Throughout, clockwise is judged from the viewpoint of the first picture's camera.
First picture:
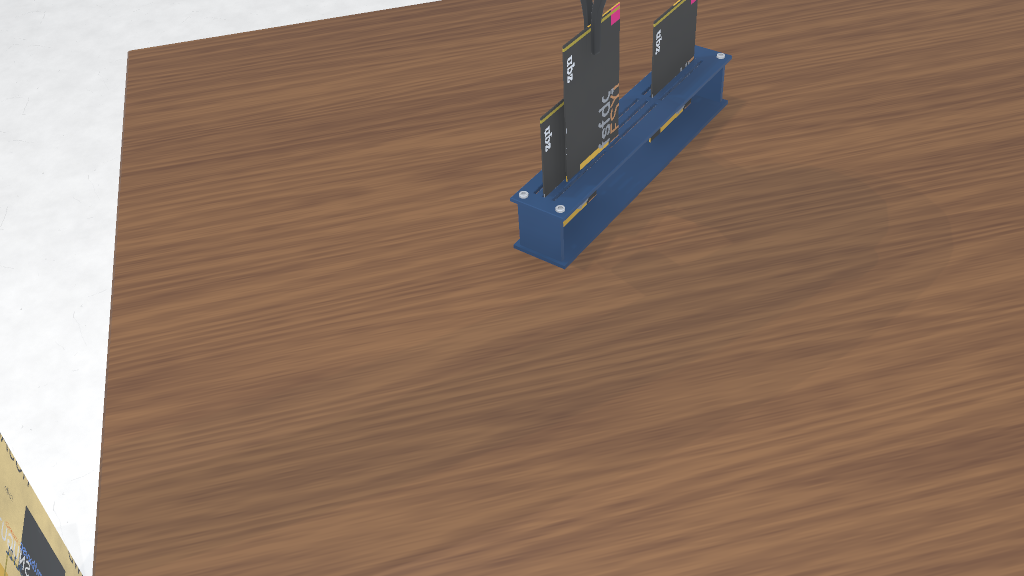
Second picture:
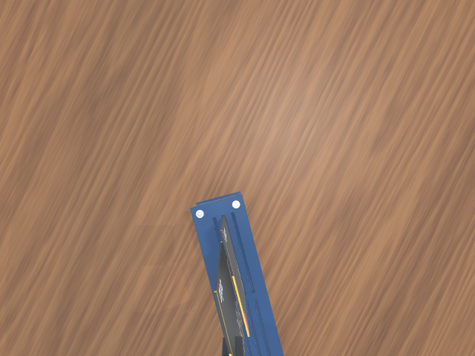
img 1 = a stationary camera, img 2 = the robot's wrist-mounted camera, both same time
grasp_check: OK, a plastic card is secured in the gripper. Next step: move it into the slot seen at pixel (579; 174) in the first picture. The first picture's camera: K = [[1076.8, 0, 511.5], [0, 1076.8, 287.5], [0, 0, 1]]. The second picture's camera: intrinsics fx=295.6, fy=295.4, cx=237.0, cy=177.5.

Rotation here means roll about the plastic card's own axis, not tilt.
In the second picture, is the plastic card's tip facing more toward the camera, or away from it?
Away
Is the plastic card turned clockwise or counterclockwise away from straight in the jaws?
Counterclockwise
